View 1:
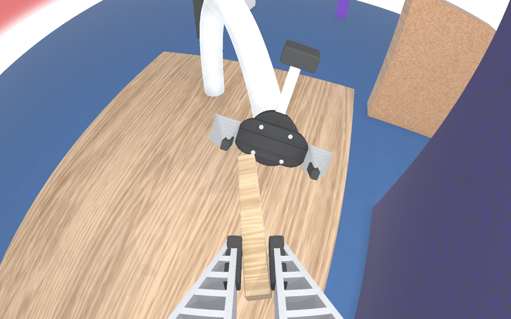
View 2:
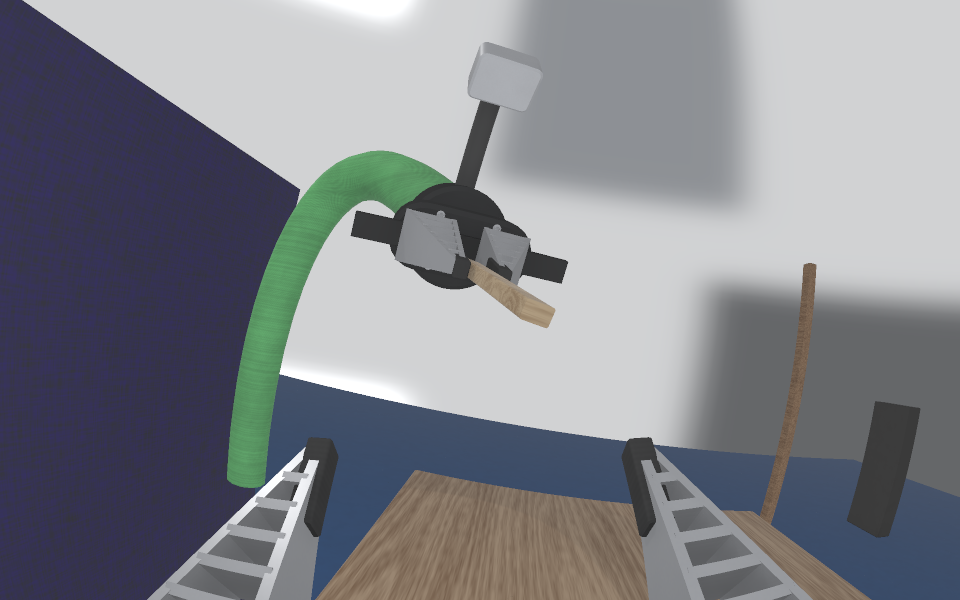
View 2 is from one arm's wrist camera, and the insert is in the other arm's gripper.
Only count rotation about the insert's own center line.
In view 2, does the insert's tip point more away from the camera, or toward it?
Toward
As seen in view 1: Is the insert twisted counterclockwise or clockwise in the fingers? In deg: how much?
Counterclockwise, 9°
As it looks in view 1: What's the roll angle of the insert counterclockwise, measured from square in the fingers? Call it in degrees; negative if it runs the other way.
9
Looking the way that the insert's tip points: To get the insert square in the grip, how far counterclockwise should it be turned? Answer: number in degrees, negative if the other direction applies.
-9
